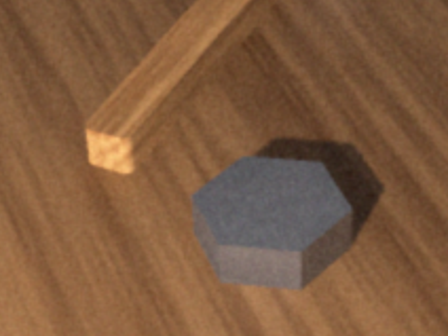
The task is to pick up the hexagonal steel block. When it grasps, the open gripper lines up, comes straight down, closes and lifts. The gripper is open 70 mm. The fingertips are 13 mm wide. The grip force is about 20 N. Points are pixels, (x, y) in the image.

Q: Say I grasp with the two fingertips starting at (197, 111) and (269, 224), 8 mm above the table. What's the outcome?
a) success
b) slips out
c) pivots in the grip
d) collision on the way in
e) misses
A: d
